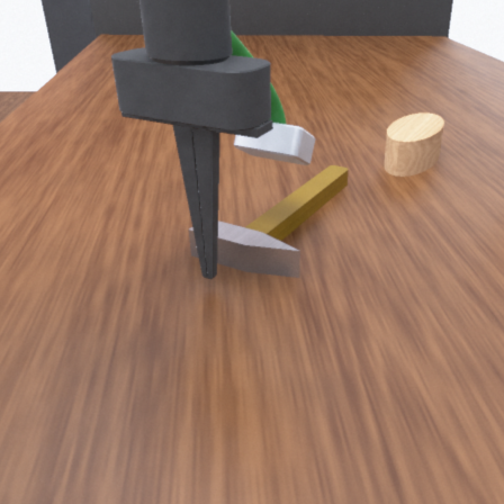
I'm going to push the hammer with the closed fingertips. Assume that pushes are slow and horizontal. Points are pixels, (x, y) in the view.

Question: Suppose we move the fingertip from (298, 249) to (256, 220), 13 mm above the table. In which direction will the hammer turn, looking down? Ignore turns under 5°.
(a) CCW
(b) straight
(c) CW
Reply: a
